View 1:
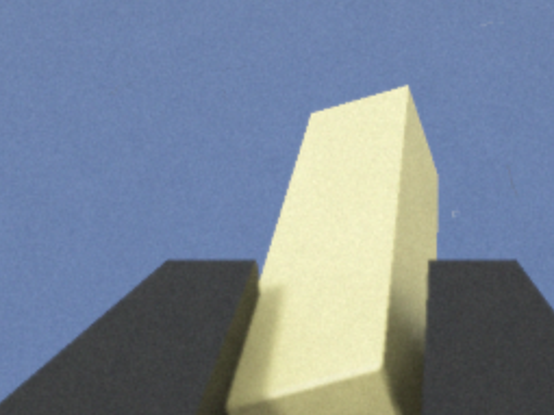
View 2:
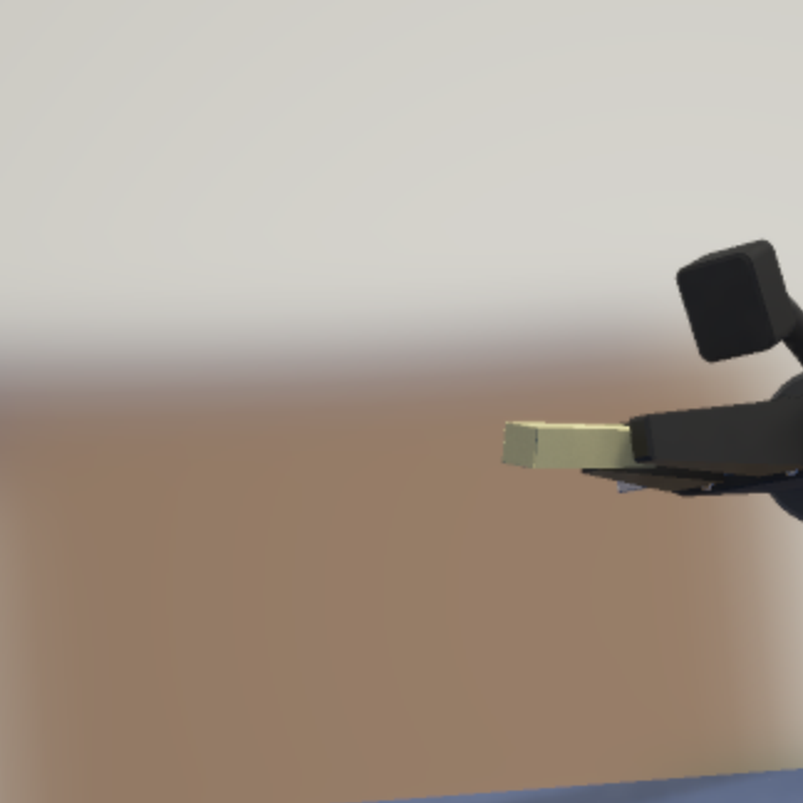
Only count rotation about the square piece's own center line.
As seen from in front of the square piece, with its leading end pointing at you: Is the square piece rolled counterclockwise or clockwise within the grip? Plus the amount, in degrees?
17 deg clockwise

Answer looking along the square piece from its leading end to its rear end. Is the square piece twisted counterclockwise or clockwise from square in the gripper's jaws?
clockwise

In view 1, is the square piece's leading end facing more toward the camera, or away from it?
away
